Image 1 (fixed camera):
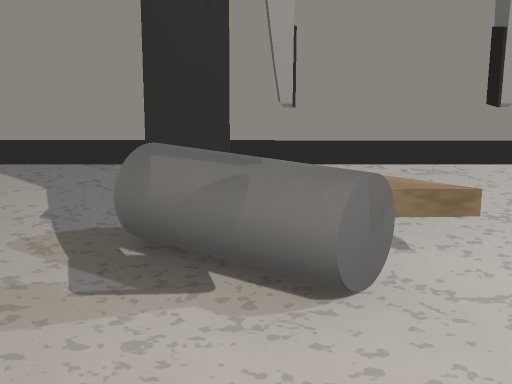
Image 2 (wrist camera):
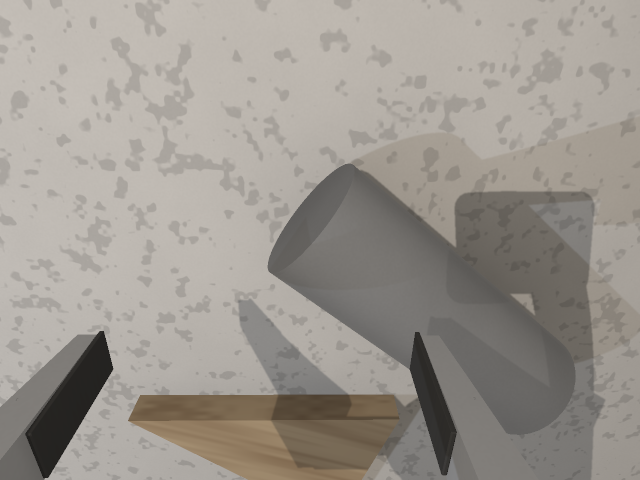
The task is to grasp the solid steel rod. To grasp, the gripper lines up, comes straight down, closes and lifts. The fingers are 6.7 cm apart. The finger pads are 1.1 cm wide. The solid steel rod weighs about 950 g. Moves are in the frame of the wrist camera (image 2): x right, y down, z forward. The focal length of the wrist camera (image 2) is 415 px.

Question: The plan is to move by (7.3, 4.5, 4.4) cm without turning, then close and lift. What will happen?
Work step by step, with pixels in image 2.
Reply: Open fingertips: (401, 454) and (603, 452)
Their height above the table: 4.1 cm
Way in: clear.
Between the pads: nothing. They close 0.3 cm short of it.
Answer: The fingers miss it, and close on air.
